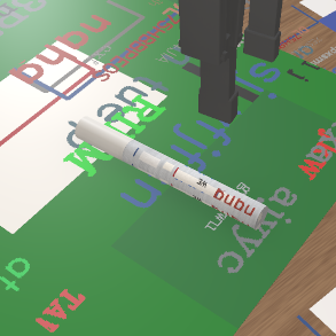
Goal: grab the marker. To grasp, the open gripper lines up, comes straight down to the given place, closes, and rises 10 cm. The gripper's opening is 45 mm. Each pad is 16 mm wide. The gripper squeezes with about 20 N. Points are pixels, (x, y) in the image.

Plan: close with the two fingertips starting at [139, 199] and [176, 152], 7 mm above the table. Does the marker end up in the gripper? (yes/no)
yes
